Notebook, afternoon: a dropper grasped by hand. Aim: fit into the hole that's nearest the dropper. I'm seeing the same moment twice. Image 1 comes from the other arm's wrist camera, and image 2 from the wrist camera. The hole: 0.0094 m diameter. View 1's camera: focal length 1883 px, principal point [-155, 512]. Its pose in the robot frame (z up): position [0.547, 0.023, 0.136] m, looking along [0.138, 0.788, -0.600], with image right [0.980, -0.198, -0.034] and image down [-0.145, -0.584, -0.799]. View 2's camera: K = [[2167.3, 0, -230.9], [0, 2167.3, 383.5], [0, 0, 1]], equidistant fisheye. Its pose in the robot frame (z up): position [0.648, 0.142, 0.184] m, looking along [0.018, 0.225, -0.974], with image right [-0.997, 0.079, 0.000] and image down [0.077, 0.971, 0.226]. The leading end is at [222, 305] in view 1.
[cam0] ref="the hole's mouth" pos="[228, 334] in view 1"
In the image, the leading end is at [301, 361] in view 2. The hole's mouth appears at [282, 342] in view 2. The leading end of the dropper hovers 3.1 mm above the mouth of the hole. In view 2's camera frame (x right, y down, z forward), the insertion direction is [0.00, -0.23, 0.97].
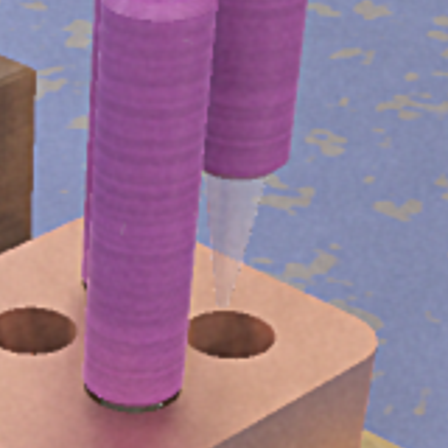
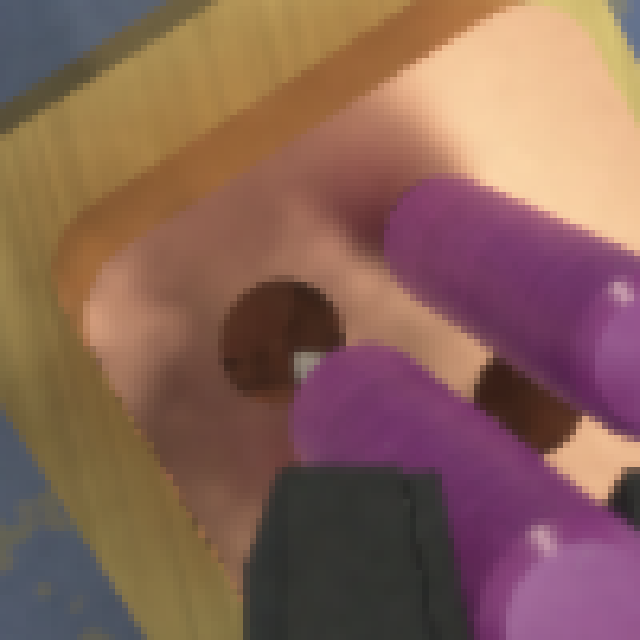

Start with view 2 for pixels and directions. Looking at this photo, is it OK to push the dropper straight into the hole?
Yes. It's lined up and straight, so slide it straight in.
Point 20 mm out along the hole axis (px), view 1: [247, 154]
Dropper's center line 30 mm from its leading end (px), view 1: [250, 21]
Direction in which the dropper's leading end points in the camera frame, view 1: [0.03, 0.80, 0.60]
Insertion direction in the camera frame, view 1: [0.03, 0.80, 0.60]
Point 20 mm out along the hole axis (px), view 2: [353, 408]
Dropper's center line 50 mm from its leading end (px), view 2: [538, 579]
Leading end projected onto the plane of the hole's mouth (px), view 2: [291, 351]
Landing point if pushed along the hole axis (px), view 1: [219, 331]
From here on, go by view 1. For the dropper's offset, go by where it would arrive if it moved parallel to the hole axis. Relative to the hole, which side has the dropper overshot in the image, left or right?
Left
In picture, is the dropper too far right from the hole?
No
